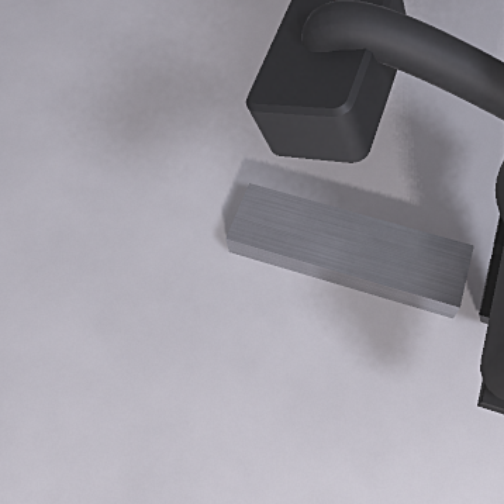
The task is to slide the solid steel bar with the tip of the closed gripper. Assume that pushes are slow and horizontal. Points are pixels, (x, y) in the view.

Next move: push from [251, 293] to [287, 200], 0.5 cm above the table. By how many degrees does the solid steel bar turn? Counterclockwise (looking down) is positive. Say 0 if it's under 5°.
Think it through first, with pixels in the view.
In the view, it goes mostly up.
The center of mass is at [348, 248].
The push's line passes left of the center of mass.
Pushing up, left of the center of mass, turns it clockwise.
Answer: -37
